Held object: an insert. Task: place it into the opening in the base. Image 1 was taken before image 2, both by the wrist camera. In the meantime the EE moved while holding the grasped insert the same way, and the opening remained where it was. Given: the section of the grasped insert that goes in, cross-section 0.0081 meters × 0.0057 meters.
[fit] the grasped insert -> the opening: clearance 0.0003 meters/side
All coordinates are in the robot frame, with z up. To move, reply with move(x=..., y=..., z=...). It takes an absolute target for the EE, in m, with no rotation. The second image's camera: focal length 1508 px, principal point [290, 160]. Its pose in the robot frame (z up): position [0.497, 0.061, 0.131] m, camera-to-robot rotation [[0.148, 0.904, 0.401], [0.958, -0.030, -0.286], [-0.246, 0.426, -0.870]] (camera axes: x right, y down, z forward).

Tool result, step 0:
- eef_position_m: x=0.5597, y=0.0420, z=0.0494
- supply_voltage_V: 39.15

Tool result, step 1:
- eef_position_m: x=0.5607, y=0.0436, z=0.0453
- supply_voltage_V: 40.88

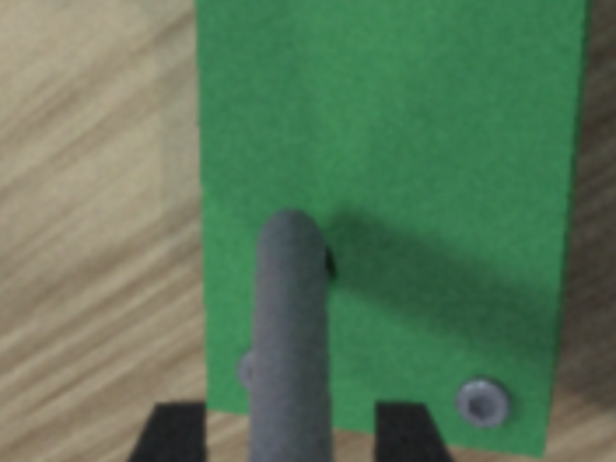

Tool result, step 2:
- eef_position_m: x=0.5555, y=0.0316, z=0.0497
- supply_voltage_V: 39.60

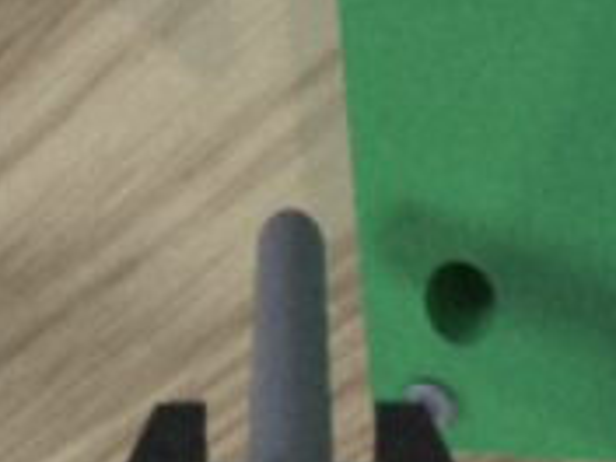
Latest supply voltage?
39.60 V
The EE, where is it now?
x=0.5555, y=0.0316, z=0.0497
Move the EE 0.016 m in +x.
move(x=0.5715, y=0.0316, z=0.0497)
